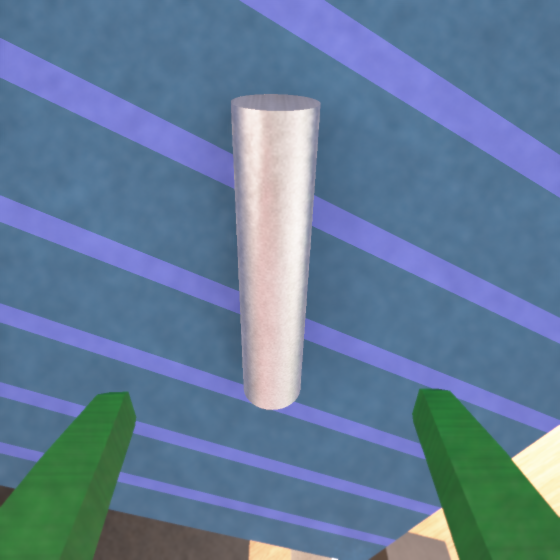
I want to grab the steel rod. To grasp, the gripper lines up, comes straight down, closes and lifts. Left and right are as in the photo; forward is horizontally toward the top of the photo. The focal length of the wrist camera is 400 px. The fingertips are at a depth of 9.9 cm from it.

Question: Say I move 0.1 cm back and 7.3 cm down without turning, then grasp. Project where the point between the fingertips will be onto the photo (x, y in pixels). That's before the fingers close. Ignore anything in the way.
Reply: [273, 256]

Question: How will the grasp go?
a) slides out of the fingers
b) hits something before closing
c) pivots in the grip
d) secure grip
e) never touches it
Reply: d

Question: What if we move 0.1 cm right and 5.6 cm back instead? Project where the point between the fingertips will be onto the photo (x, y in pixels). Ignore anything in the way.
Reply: [278, 516]

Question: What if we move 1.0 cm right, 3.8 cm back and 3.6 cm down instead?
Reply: [302, 391]

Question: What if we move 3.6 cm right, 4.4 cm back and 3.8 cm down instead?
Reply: [367, 396]

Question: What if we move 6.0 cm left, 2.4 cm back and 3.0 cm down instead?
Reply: [100, 378]

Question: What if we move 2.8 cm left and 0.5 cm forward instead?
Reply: [159, 390]

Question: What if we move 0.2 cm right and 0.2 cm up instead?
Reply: [282, 408]

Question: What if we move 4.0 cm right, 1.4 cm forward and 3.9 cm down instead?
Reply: [402, 267]

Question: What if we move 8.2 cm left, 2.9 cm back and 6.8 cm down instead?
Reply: [81, 320]
